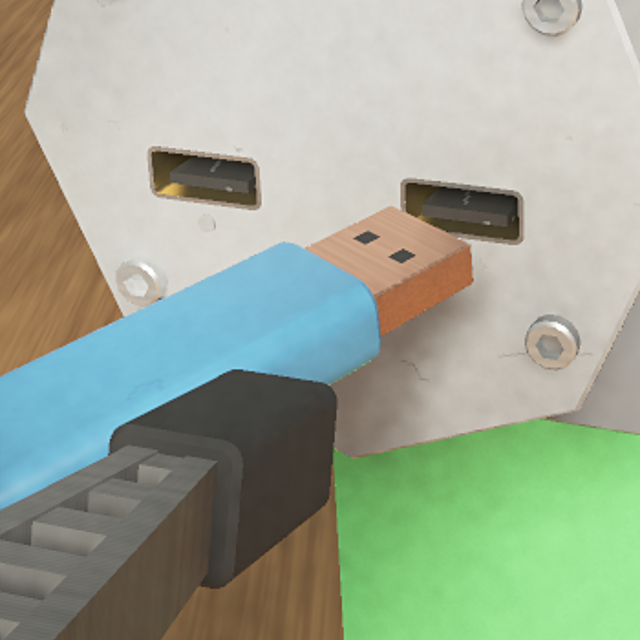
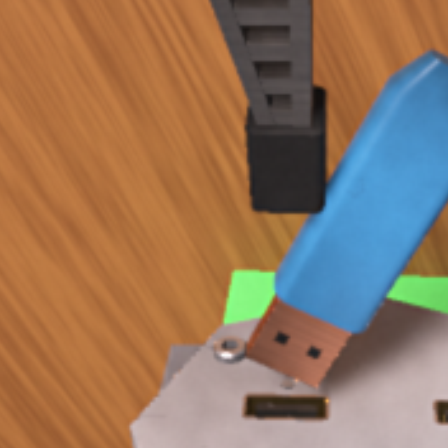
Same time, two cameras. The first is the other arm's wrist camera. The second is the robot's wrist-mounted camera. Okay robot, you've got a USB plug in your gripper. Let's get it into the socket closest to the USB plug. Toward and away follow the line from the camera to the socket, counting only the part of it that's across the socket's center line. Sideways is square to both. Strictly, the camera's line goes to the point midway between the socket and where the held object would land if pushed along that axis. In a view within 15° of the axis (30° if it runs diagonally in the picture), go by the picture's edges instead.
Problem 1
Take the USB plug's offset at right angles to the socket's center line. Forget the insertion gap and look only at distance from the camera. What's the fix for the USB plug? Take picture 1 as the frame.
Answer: Move it away from the camera.
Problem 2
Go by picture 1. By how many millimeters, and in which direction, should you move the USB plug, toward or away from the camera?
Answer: 0.9 mm away from the camera
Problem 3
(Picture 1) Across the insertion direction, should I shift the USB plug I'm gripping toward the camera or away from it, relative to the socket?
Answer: I should shift it away from the camera.
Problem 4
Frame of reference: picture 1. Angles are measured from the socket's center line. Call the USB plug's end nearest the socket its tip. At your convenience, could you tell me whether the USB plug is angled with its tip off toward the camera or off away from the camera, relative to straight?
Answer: Toward
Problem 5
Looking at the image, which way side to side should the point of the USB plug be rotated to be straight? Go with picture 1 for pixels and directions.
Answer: Left
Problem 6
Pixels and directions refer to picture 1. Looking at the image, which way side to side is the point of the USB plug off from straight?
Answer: Right
